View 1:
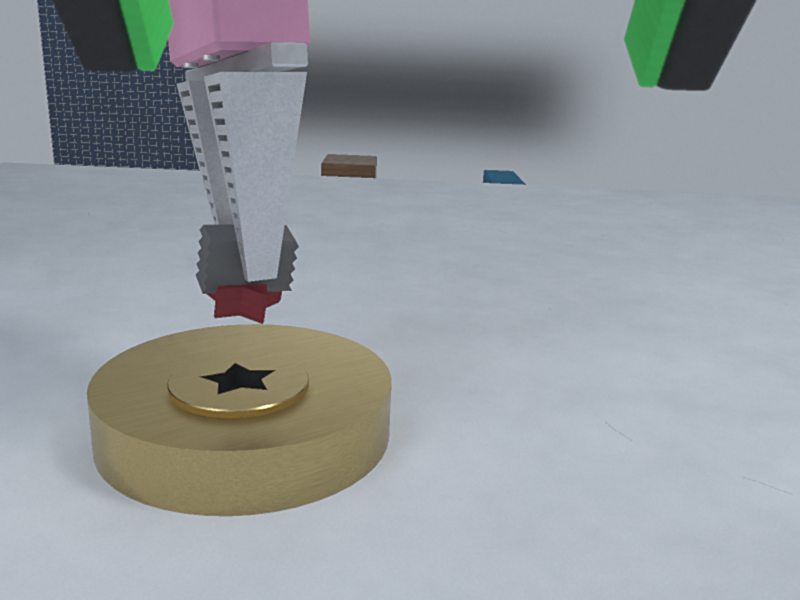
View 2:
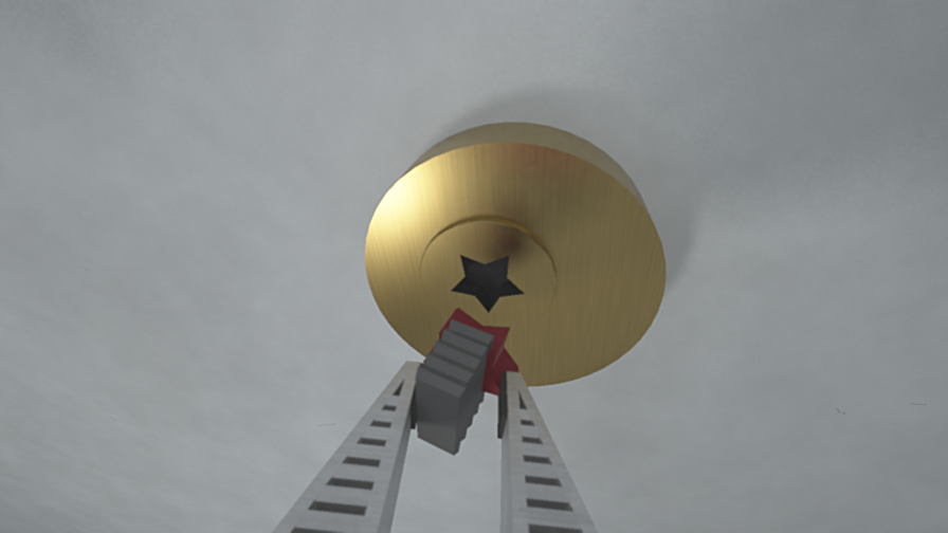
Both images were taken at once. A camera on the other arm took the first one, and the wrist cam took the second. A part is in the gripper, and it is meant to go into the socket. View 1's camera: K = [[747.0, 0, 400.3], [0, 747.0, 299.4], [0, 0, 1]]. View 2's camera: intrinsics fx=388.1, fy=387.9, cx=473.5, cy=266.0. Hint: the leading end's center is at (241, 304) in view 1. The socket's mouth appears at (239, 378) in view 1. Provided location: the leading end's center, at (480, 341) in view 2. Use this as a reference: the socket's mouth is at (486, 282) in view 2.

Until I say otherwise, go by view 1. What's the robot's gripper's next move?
Swing the part's rear end 7.1 deg left and 13.3 deg farther from the camera, pivoting on its leading end. Turn it 10.0 deg counterclockwise, as seen from its rear end. Move the part 1 mm left and 3 mm closer to the camera. Then guide it straight in.
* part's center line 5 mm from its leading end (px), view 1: (242, 292)
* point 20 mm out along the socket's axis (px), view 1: (237, 328)
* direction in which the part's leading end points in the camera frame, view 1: [-0.21, 0.84, 0.49]
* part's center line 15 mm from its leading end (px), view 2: (460, 377)
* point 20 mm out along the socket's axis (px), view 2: (477, 318)
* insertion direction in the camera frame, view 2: [0.17, -0.56, 0.81]
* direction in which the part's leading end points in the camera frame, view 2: [0.41, -0.55, 0.72]
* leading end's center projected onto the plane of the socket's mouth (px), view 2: (492, 288)
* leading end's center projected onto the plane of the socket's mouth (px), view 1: (243, 375)
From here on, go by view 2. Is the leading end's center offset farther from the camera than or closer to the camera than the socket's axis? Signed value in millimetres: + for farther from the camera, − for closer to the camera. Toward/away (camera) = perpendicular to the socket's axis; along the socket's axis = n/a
+2
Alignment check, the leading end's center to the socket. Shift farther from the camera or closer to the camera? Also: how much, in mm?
2 mm closer
